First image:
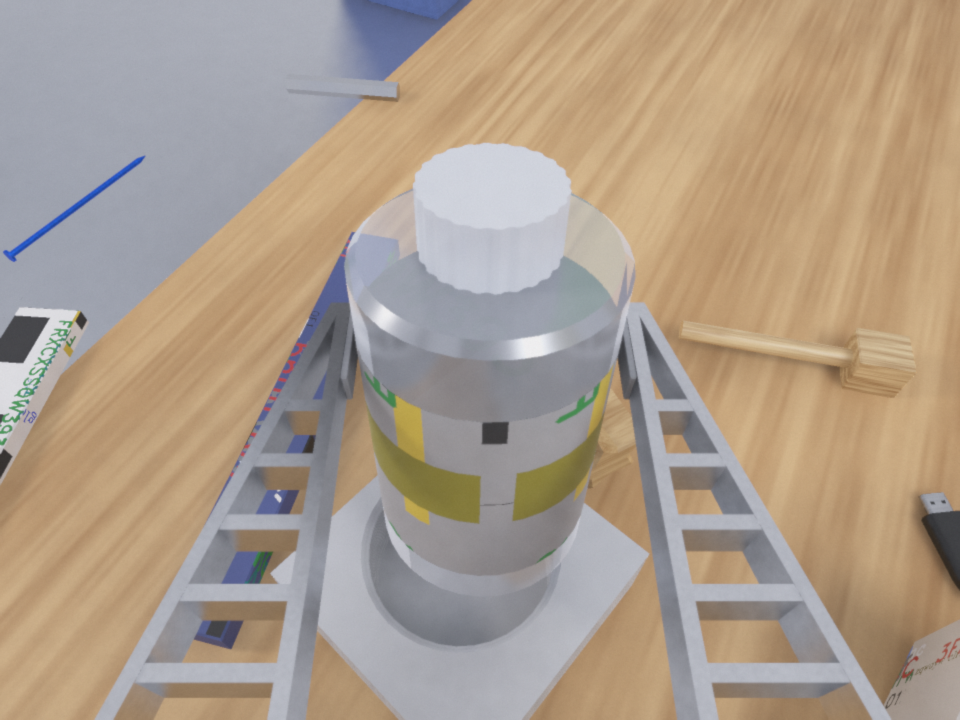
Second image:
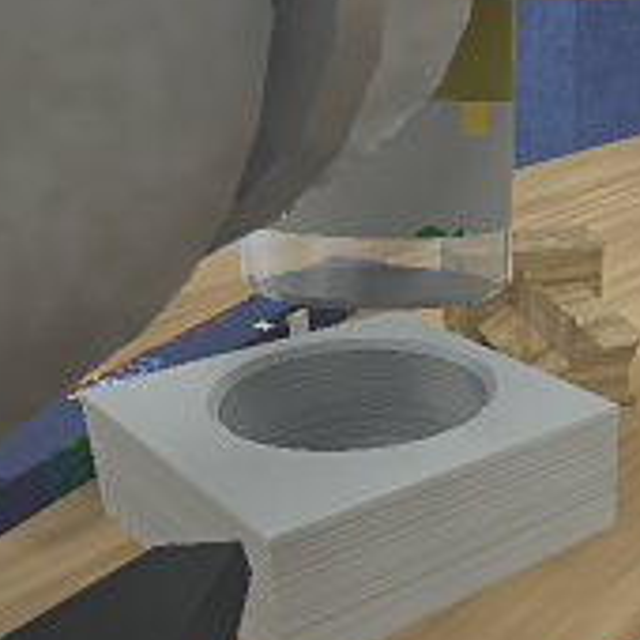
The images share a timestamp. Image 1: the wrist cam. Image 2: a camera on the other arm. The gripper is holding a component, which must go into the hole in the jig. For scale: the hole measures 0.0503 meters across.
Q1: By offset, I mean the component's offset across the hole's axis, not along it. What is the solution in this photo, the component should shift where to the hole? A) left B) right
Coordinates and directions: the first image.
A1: A

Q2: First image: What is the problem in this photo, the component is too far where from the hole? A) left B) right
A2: B

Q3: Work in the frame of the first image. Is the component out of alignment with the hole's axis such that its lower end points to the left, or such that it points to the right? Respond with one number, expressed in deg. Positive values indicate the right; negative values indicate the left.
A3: -1

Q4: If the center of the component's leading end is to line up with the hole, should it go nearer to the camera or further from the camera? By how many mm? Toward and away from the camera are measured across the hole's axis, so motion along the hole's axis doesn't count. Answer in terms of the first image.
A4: 2.5 mm nearer

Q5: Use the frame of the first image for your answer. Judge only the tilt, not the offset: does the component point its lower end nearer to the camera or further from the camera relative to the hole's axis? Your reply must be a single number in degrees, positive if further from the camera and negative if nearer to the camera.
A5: -7

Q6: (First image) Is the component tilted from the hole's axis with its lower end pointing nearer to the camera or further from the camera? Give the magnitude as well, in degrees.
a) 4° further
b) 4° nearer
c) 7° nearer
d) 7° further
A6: c
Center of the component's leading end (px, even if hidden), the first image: [482, 506]
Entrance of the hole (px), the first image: [461, 546]
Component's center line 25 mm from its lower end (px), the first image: [483, 447]
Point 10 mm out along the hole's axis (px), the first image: [460, 531]
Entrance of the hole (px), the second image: [355, 387]
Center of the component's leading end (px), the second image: [380, 285]
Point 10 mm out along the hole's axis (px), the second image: [351, 338]
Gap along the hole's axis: 19.7 mm
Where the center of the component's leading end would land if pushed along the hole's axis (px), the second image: [387, 383]
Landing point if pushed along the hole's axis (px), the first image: [481, 536]

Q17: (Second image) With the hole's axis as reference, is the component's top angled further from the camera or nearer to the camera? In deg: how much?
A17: 7° further
